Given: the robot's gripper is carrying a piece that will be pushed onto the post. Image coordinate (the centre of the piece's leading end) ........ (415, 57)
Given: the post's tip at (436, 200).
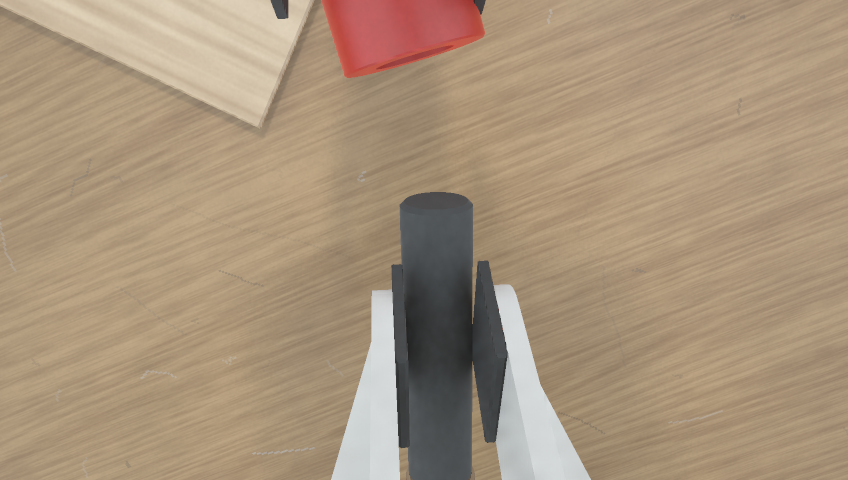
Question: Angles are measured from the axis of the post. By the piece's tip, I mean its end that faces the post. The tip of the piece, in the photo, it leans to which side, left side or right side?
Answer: right
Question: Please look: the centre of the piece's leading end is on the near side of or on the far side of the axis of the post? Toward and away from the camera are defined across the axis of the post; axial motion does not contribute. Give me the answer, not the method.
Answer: Far side
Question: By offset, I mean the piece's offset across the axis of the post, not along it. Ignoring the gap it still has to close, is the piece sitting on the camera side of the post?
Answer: No
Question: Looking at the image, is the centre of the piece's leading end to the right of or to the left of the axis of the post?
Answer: Left
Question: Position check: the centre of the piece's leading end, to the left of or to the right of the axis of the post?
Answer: Left
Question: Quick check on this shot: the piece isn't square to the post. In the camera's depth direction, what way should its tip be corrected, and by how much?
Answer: Away from the camera, 8°
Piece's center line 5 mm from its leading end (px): (406, 26)
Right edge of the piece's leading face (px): (485, 36)
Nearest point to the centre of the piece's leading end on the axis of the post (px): (433, 58)
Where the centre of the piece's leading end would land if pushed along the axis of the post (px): (418, 194)
